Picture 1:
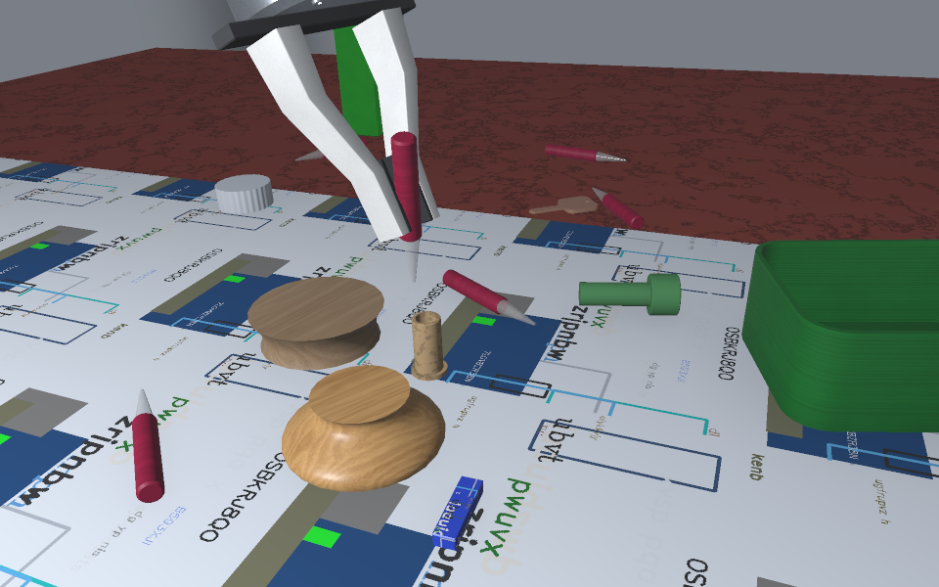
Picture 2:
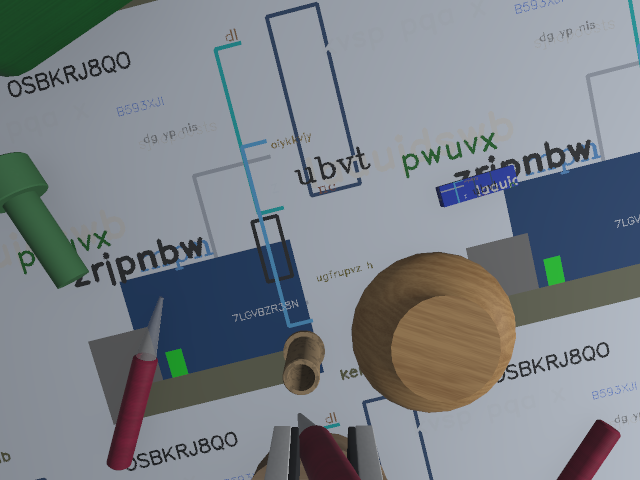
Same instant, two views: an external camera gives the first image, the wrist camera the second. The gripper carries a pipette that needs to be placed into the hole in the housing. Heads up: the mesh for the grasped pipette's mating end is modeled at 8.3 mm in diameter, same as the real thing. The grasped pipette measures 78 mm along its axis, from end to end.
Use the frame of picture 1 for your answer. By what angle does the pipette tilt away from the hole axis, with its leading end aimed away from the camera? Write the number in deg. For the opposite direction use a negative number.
15
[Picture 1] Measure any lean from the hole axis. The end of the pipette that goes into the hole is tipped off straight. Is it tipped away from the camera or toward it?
away
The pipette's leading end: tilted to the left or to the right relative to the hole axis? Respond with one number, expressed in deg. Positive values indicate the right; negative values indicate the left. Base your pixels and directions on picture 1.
0
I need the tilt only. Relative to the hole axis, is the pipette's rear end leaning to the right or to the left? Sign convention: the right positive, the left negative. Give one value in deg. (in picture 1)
0
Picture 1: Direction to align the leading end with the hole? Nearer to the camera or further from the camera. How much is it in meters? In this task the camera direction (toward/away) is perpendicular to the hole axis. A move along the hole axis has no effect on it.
0.0036 m nearer
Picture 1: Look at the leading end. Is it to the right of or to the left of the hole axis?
left
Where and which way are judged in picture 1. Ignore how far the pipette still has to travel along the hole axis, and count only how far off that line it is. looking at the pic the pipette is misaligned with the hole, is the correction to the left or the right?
to the right
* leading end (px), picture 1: (413, 281)
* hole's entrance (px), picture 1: (426, 317)
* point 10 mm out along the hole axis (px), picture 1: (424, 299)
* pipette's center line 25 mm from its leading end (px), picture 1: (410, 240)
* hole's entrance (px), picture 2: (301, 377)
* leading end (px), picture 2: (299, 415)
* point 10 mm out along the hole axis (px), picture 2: (299, 388)
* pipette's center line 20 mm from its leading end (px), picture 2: (309, 434)
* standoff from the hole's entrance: 0.0181 m
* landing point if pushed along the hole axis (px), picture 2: (302, 392)
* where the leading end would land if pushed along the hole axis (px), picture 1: (416, 314)
